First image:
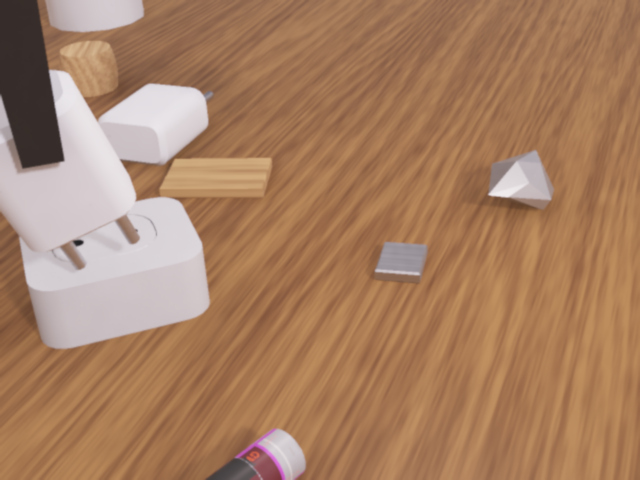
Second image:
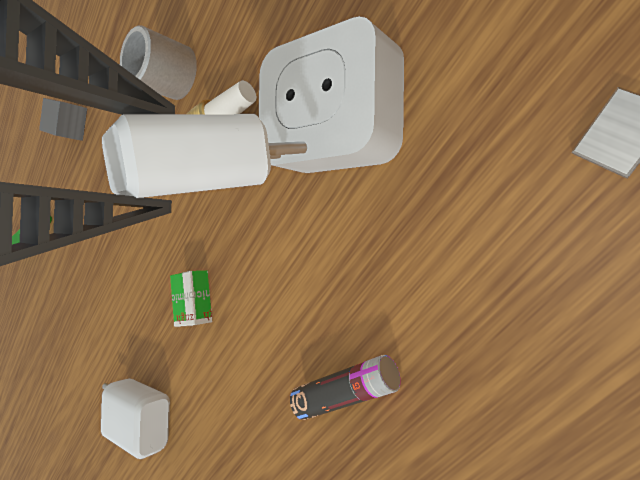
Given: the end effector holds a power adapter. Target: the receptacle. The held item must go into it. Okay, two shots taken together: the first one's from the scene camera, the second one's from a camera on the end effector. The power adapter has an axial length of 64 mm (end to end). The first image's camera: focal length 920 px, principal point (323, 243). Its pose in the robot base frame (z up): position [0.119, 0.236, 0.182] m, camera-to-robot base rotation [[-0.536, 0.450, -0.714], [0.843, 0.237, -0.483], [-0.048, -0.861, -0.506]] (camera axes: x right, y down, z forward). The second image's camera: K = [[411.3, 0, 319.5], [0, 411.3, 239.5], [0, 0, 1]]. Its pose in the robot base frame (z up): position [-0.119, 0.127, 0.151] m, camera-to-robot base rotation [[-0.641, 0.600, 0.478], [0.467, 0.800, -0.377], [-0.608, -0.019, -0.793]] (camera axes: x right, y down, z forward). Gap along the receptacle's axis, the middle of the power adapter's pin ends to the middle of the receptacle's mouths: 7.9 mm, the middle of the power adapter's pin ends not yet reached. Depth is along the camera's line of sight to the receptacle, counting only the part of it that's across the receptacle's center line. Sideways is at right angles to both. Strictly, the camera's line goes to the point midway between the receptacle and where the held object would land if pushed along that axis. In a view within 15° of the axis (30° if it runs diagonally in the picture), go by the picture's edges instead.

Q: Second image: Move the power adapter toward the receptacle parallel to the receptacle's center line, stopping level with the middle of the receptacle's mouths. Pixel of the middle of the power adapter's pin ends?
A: (304, 154)
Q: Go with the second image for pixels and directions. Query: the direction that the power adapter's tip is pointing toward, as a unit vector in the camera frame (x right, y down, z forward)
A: [0.81, -0.17, 0.56]
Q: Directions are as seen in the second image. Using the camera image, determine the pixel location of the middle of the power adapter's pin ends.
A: (291, 150)
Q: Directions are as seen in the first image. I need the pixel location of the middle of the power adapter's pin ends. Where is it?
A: (108, 253)
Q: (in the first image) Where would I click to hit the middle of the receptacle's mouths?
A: (103, 237)
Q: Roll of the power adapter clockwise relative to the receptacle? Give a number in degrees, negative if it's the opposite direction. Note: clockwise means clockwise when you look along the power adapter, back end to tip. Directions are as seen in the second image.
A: 2
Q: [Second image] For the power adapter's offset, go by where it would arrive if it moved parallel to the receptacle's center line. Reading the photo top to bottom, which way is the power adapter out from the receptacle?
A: Toward the bottom
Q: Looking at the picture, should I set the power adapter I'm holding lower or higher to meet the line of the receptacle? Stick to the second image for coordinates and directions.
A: higher
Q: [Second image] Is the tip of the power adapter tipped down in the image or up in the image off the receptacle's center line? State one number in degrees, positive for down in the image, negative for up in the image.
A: -18
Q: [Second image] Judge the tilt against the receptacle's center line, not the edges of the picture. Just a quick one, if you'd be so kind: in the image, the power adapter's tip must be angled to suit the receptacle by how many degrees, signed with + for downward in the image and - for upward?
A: +18°
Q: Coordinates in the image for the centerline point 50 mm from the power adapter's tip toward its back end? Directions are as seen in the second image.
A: (159, 158)
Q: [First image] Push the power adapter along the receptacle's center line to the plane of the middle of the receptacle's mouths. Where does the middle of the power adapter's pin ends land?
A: (112, 273)
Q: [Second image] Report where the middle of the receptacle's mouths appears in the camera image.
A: (307, 90)
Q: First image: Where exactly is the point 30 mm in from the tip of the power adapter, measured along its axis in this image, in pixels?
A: (65, 189)
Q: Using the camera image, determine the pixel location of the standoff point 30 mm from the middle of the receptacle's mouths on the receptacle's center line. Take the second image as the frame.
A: (253, 63)
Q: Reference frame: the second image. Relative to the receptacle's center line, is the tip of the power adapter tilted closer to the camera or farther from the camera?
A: closer
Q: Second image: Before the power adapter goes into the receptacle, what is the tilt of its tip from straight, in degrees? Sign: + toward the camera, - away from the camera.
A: +12°
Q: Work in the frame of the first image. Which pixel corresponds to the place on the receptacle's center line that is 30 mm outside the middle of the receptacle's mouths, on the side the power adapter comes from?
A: (88, 160)
